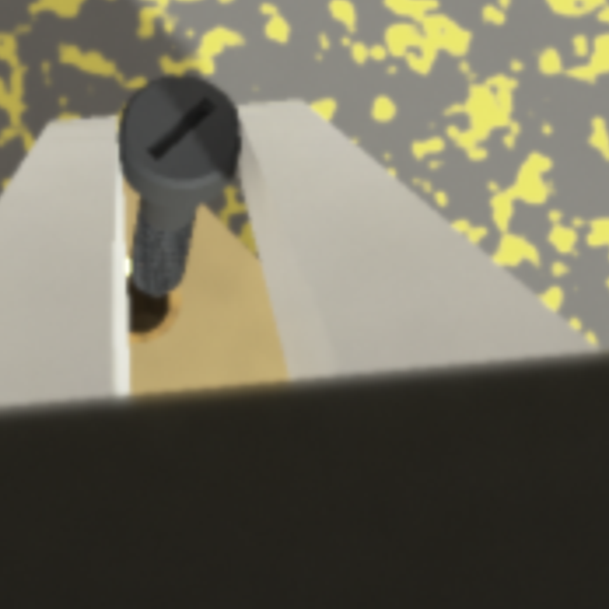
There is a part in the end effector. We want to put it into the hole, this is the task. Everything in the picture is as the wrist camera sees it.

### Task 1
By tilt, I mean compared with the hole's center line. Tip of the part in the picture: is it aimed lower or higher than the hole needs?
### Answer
lower
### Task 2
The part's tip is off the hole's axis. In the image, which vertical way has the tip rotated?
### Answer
Down
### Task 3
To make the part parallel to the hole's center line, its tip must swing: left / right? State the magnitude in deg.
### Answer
5.1 degrees right
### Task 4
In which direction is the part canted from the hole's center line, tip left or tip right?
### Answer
left
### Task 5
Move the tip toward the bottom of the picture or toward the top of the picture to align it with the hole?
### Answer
up
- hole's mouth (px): [138, 299]
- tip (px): [156, 269]
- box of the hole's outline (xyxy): [106, 268, 169, 331]
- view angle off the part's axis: 21.6 degrees
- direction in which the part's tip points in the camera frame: [-0.07, 0.55, 0.83]
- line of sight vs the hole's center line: 14.5 degrees
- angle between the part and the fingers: 37.5 degrees
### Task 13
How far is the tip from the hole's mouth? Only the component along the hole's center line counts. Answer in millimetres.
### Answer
Can't tell exactly from nearly end-on: probably 4 to 28 mm. A look from the side would settle it.
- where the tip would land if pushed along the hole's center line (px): [160, 308]
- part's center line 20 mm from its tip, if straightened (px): [151, 214]
